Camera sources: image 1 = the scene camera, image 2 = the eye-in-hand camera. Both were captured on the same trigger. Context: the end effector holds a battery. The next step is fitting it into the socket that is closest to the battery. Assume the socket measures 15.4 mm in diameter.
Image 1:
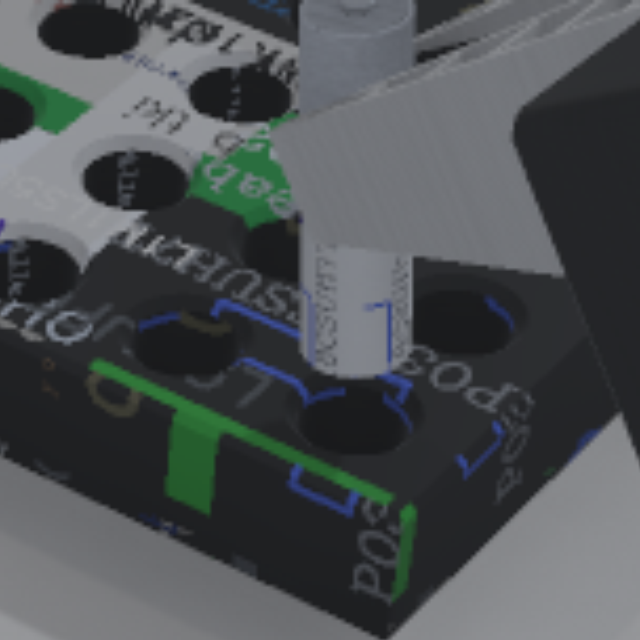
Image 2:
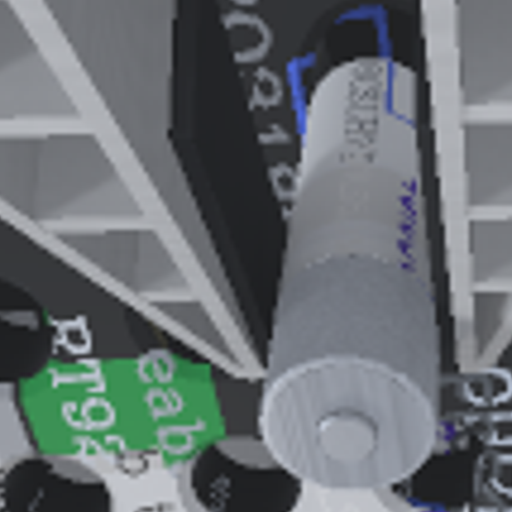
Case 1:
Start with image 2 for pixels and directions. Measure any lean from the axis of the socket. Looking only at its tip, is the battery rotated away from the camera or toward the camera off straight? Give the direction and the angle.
Toward the camera, 7°

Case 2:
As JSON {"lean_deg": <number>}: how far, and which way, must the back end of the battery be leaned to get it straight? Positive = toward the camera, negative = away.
{"lean_deg": 7}

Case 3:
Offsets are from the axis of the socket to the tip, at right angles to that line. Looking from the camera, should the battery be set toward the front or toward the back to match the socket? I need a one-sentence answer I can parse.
It should be set toward the front.
